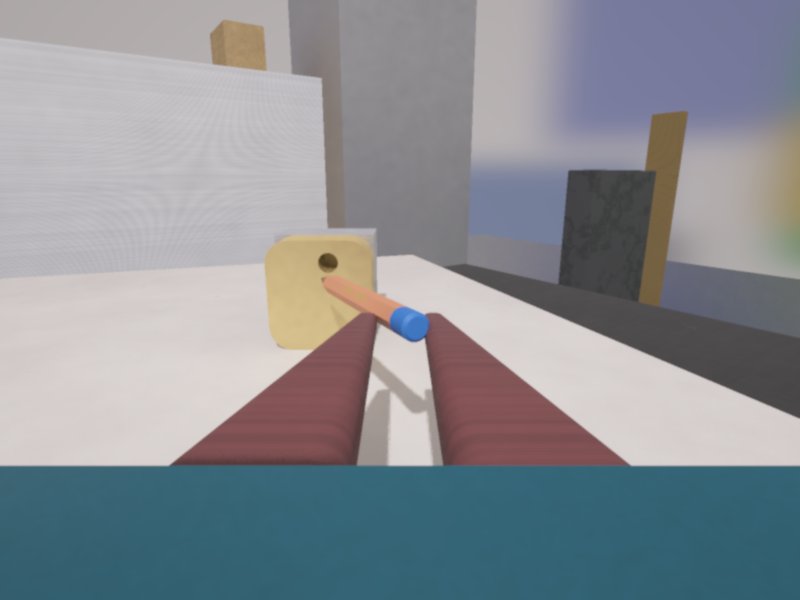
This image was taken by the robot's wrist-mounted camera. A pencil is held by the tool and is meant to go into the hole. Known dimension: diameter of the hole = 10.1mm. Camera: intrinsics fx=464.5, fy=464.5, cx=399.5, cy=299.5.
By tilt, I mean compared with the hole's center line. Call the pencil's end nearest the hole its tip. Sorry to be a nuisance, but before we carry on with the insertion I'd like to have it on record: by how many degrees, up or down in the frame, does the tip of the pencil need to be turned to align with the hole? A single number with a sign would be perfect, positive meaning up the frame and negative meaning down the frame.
+4°
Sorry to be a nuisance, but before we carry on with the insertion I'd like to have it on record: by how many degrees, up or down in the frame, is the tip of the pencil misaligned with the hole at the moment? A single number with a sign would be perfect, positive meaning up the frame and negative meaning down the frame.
-4°
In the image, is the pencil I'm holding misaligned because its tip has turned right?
No
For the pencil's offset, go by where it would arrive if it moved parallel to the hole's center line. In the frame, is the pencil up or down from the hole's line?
It's down from the line in the frame.
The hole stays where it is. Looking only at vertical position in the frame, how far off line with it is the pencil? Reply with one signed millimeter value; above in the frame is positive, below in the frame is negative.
-3.5 mm
